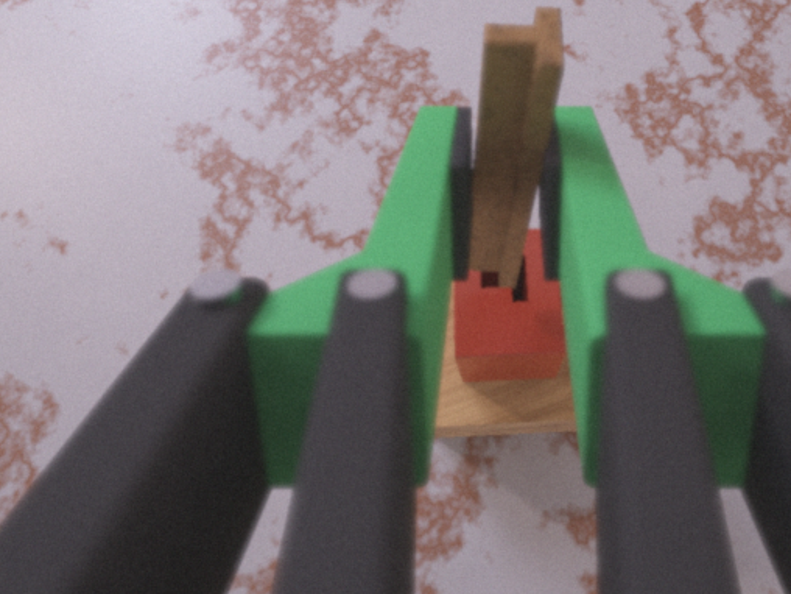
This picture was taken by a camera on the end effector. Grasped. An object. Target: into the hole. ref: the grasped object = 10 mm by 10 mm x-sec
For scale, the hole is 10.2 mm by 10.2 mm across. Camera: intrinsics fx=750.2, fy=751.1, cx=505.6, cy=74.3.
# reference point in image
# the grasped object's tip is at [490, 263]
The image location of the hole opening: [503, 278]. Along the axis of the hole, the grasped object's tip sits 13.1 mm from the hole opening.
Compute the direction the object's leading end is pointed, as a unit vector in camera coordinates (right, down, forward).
[-0.08, 0.60, 0.79]
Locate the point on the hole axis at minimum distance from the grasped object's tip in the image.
[503, 261]
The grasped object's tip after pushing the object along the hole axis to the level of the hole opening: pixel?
[491, 280]
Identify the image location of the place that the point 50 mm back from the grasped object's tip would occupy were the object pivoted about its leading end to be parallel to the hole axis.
[484, 168]
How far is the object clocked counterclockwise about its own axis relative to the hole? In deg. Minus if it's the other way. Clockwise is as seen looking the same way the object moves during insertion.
-3
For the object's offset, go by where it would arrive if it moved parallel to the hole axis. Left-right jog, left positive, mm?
-2.7 mm
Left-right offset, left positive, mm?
2.7 mm
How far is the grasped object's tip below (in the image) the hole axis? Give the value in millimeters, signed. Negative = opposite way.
0.4
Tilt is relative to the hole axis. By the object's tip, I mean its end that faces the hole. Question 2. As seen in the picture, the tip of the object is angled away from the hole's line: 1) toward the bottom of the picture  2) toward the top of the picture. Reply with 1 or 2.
1
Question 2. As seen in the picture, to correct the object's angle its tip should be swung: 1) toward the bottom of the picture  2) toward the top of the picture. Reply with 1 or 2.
2
